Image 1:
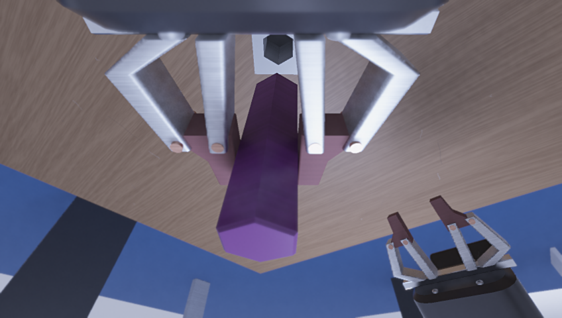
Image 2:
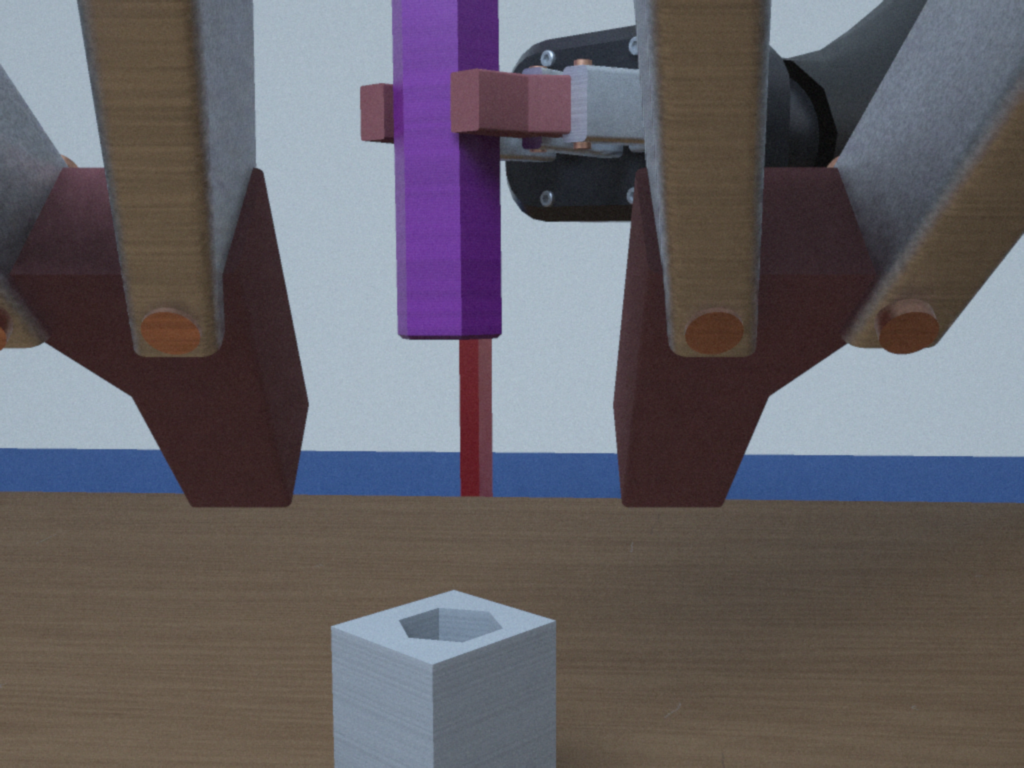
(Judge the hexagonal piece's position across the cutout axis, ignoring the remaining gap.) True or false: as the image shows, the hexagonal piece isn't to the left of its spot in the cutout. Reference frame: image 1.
True
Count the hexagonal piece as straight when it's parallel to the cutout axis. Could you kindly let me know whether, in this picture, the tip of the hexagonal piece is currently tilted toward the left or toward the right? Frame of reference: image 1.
The tip is tilted toward the right.
